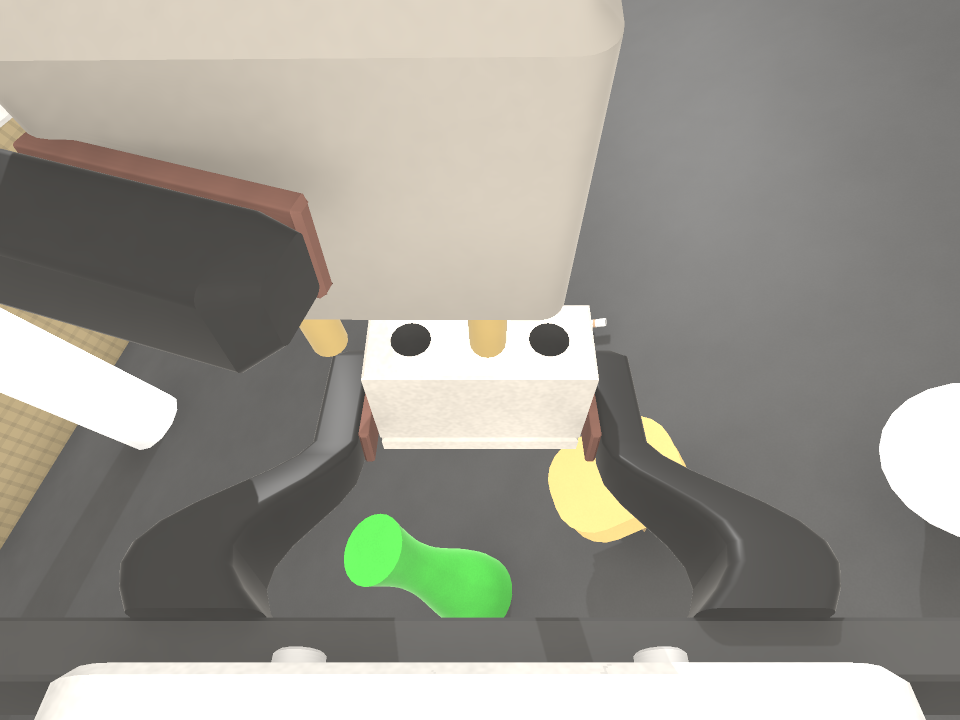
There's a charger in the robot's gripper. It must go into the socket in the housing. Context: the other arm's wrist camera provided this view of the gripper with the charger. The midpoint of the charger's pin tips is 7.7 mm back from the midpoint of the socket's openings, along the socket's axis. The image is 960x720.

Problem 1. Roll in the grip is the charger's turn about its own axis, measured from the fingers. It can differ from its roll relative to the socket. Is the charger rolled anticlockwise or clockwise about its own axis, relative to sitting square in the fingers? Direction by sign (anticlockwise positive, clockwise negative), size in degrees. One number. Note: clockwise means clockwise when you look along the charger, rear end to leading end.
16

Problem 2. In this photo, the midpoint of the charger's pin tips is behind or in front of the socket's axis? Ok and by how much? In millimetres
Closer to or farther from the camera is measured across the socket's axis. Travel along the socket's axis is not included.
in front, 4.9 mm

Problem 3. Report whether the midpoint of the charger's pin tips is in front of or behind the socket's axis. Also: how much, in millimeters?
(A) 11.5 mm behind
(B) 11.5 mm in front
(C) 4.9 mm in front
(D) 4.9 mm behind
C

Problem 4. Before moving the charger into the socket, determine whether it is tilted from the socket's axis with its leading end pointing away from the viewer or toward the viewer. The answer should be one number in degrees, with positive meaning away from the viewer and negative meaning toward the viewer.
8

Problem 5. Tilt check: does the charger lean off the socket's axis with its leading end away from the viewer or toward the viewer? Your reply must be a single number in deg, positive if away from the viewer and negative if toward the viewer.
8

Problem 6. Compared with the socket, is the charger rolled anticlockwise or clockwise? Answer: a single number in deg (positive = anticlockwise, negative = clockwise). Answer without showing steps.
-1

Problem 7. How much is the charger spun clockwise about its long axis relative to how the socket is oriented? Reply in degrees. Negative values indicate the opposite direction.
1

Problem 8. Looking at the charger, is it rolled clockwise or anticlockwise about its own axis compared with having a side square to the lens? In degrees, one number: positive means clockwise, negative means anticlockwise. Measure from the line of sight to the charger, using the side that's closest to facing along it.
18

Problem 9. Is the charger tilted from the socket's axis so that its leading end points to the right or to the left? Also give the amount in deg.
right, 2°

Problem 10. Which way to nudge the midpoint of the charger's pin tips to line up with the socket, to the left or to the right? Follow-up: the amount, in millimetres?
right, 9.1 mm
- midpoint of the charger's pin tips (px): (409, 342)
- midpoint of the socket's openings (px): (480, 339)
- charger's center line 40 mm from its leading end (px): (319, 34)
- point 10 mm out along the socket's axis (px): (480, 293)
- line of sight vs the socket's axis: 35°
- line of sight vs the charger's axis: 28°
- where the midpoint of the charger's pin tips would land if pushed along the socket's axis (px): (415, 375)
